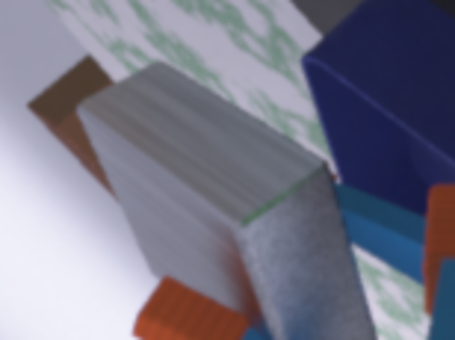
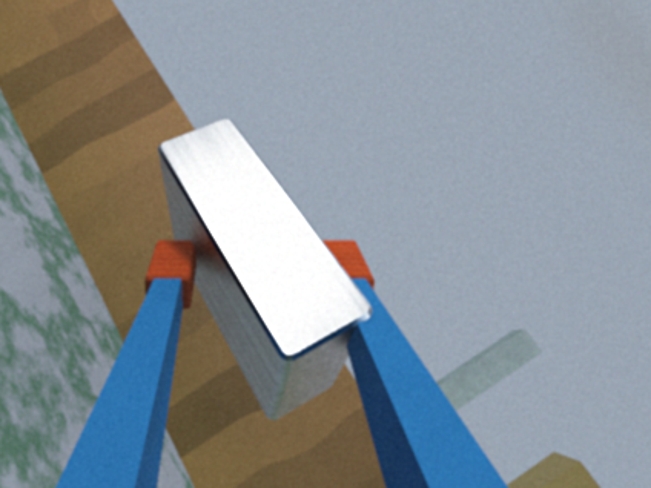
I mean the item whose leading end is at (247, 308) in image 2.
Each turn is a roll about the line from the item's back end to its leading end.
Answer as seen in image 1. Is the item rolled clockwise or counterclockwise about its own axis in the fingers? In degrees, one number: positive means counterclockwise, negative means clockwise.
-28.4
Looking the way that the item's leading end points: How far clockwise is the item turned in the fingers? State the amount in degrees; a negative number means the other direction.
-28.4
